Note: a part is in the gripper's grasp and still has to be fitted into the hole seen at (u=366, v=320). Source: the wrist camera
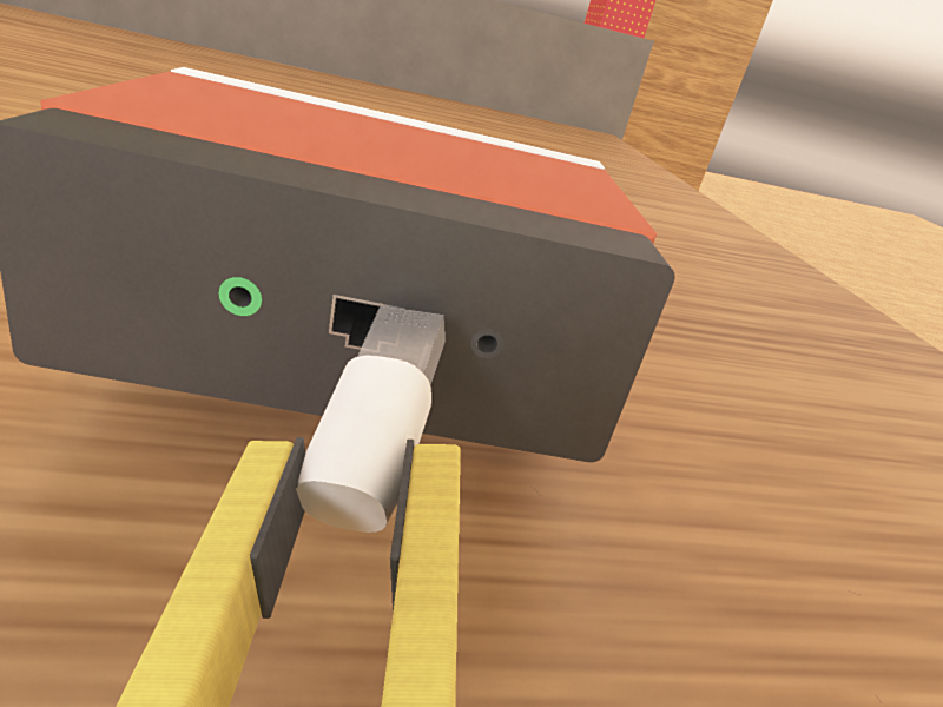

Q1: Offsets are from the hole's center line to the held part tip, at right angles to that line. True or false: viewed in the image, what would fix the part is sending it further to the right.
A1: False
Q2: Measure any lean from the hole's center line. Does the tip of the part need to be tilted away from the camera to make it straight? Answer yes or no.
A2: yes
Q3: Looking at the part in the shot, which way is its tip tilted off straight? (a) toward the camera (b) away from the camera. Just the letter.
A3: a
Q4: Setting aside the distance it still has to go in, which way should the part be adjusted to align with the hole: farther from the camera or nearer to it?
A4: Farther
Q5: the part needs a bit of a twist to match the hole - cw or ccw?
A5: cw
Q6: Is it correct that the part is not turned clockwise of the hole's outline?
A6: Yes
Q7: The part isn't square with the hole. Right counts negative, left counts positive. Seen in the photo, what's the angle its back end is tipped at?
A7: 7°
